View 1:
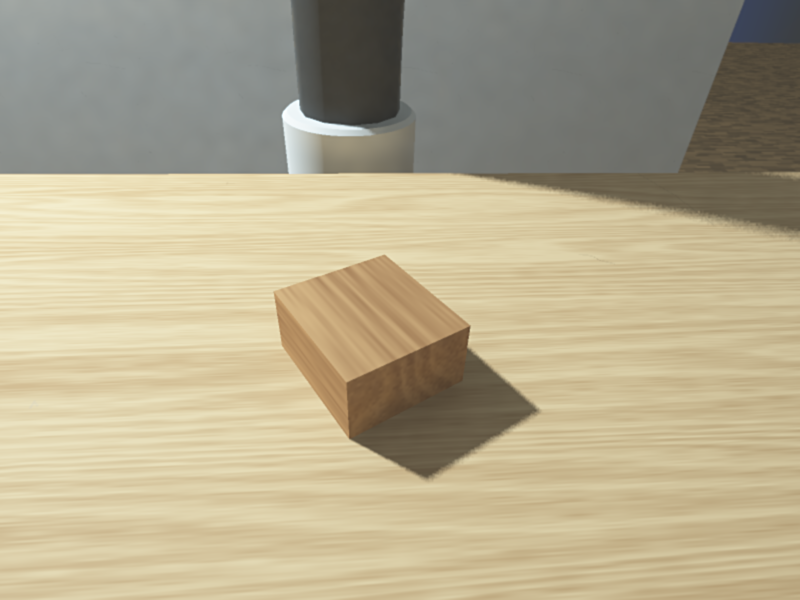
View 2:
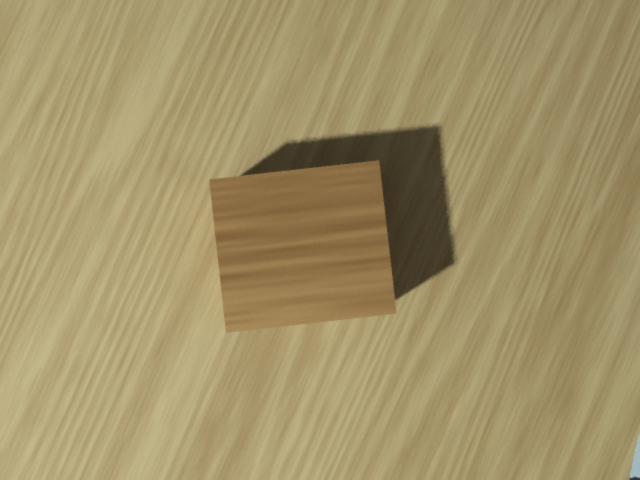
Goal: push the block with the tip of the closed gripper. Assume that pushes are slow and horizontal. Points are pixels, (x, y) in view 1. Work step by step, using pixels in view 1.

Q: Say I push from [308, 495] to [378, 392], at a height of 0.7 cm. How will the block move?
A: Center of mass: [368, 336]
Looking along the push, its line passes 1.2 cm right of the center of mass.
Pushing on the right turns it counterclockwise.
Answer: It slides, and turns counterclockwise by about 10° (seen from above).
